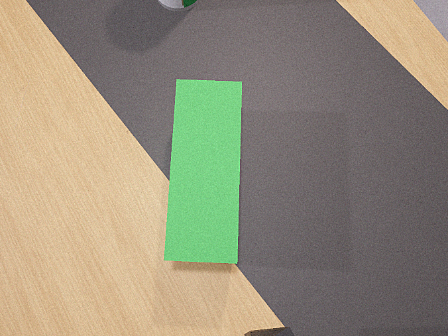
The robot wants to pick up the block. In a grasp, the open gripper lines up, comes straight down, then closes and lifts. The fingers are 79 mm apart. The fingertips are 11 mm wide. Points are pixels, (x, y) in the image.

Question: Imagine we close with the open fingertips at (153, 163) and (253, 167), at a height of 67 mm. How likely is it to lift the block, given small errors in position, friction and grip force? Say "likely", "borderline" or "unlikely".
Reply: borderline
